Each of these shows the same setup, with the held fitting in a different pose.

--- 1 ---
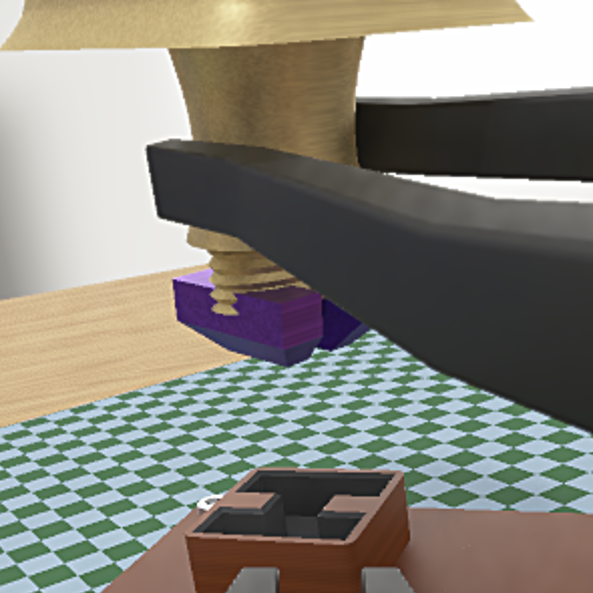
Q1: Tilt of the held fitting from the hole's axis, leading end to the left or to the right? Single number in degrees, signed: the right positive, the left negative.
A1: -4
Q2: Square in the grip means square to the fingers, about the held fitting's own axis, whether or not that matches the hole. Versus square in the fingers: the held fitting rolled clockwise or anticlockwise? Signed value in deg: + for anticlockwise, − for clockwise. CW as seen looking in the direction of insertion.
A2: 0
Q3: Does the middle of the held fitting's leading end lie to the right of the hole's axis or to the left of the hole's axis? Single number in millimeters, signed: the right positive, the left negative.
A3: 2
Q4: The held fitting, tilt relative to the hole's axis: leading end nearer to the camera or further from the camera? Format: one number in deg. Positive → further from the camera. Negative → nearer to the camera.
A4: 4
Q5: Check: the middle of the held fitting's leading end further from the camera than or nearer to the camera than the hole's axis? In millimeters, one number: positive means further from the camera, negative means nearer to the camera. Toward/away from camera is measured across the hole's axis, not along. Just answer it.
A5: -1
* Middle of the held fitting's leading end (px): (289, 347)
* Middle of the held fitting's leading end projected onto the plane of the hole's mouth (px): (310, 502)
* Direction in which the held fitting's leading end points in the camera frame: [0.05, 0.90, 0.44]

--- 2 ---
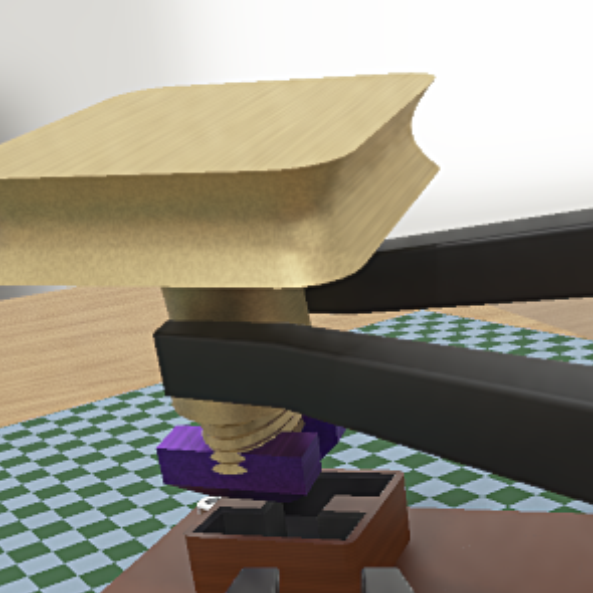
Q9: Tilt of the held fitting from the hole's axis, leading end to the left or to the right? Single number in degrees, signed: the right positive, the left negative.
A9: 0
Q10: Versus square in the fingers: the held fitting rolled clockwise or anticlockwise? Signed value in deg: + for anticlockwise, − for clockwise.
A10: 0
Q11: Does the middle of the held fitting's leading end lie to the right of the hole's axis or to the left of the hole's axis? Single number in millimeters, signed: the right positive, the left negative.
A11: -5
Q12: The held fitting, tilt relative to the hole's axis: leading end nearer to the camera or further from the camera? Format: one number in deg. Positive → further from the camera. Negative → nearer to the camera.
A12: 9
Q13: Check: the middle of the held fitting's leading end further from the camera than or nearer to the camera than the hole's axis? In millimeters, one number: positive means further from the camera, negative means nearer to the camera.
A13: 2
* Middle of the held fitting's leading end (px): (264, 478)
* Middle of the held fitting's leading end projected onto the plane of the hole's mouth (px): (268, 501)
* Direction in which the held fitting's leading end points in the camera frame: [0.10, 0.85, 0.52]

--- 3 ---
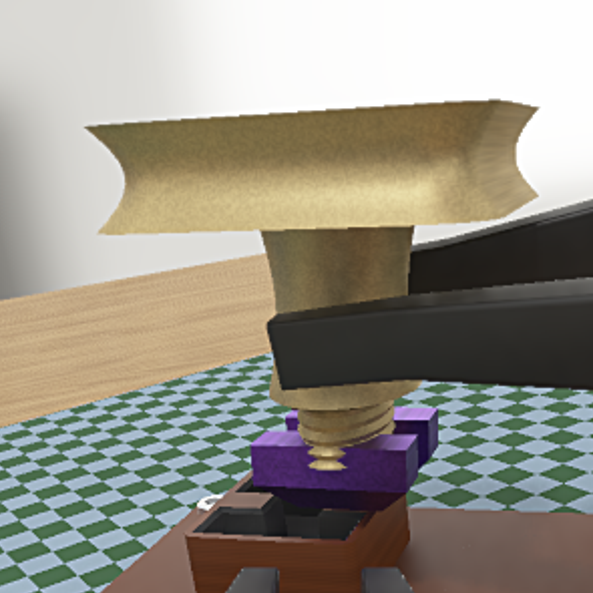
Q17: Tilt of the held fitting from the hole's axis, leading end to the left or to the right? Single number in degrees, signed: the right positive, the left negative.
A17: -4
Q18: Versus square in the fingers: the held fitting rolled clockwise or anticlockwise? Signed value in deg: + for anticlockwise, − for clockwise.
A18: 0
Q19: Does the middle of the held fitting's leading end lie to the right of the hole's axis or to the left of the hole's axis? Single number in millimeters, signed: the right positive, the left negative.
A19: 9
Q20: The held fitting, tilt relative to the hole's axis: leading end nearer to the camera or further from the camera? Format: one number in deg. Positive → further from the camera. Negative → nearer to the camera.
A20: -3
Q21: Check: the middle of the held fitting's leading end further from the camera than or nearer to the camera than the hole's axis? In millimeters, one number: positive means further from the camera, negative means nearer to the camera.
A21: -5
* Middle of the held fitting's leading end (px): (351, 495)
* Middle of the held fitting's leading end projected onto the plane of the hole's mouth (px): (352, 505)
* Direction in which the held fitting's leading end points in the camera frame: [0.05, 0.94, 0.33]

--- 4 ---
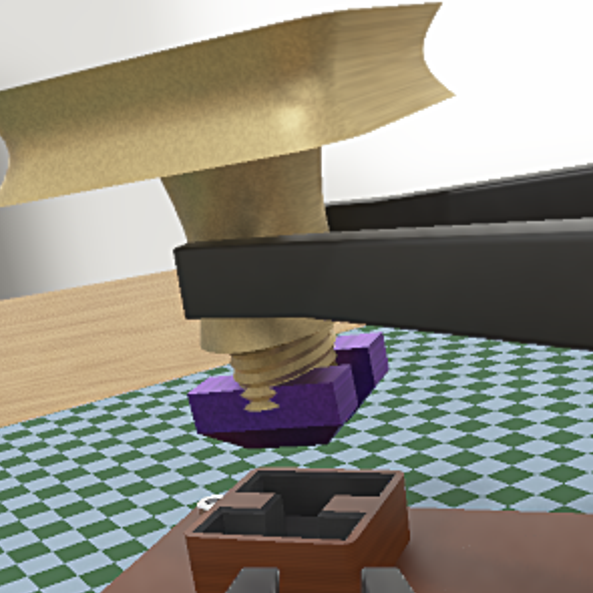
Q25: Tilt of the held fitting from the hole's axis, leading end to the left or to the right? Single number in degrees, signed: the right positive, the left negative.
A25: 4
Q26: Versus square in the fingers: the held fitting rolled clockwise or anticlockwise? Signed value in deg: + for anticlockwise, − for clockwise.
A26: 0
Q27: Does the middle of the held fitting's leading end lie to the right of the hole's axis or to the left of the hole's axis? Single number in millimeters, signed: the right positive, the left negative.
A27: 2
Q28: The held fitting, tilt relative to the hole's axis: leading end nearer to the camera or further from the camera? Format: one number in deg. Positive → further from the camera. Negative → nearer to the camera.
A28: 0
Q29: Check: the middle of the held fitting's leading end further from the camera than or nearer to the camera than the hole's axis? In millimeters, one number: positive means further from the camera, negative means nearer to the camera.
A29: -1
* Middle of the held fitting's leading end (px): (303, 430)
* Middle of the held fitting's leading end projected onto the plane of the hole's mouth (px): (313, 501)
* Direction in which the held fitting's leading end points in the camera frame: [0.20, 0.90, 0.39]

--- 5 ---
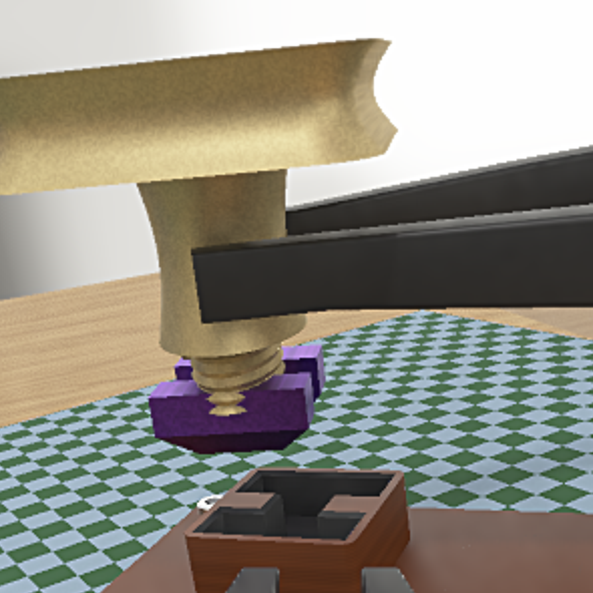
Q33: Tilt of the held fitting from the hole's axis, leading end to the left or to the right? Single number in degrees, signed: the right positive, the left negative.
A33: -1
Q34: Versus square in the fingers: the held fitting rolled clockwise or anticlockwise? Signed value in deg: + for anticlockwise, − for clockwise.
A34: -14
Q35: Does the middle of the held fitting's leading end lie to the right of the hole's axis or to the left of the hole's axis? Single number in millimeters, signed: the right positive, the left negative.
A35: -6
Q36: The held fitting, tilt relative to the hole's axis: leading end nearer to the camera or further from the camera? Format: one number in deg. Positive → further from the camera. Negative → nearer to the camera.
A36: 1
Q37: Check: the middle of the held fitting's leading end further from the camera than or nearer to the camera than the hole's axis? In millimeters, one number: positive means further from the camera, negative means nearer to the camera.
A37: 3
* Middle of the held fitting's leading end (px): (249, 437)
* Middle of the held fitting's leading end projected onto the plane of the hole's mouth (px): (259, 500)
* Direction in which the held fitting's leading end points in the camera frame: [0.10, 0.91, 0.40]

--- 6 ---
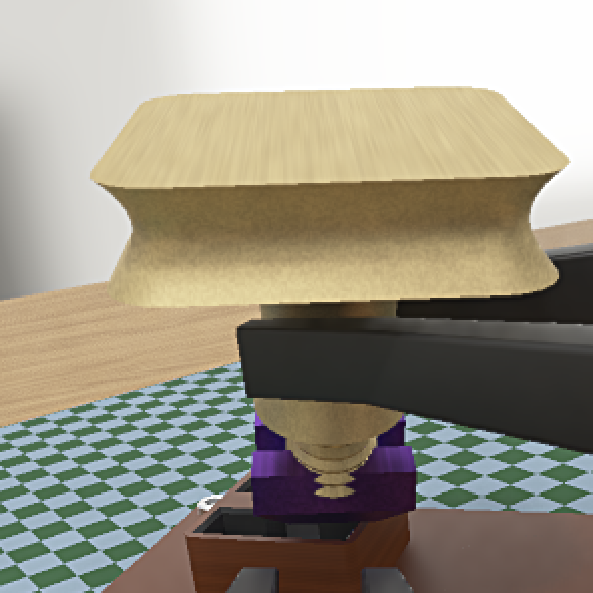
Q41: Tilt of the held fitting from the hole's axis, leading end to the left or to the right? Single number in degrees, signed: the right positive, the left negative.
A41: -5
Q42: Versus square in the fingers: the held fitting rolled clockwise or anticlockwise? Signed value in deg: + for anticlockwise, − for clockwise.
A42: 26
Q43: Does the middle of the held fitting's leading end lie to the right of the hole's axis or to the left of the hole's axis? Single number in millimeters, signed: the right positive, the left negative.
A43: 6
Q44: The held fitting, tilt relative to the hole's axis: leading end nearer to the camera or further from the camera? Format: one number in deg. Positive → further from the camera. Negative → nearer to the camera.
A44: 9
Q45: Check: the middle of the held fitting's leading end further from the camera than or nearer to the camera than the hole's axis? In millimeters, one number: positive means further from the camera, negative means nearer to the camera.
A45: -5
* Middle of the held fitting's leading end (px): (332, 499)
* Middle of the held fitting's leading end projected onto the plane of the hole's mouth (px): (333, 510)
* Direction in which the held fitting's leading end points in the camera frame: [0.02, 0.85, 0.52]

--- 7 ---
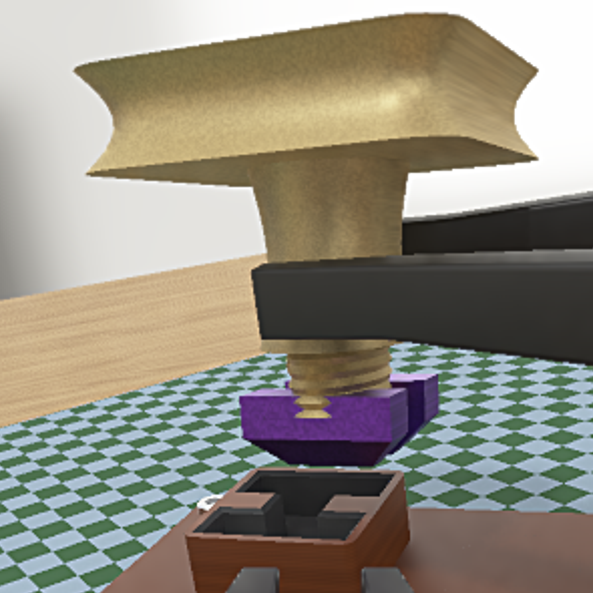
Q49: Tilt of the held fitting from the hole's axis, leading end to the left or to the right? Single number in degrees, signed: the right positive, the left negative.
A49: -4
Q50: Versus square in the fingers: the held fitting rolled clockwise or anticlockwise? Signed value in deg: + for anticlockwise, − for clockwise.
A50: -1
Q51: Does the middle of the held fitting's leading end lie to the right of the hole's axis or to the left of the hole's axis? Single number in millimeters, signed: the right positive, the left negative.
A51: 9
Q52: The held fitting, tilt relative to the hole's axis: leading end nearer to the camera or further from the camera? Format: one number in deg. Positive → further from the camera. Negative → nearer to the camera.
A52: -9
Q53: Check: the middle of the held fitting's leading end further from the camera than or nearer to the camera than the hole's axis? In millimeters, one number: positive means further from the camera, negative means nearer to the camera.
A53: -4
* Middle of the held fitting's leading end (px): (346, 457)
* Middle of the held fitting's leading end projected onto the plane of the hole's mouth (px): (352, 504)
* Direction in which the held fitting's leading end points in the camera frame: [0.06, 0.97, 0.24]

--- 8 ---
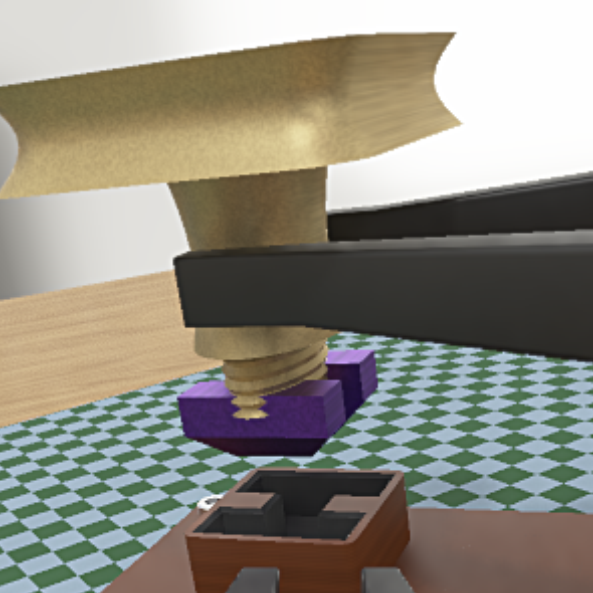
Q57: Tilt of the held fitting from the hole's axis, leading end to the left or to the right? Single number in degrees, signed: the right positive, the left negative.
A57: 0
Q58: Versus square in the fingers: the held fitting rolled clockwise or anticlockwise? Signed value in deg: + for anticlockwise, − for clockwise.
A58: 0
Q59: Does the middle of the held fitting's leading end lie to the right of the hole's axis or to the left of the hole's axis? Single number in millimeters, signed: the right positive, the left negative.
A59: 0
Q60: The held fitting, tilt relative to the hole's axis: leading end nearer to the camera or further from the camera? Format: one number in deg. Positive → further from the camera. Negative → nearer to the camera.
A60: 0
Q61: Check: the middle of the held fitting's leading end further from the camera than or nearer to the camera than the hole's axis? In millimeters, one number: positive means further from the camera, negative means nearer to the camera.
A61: 0
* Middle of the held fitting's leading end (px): (289, 441)
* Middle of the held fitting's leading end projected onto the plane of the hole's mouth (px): (297, 501)
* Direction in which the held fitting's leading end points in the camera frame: [0.12, 0.92, 0.38]
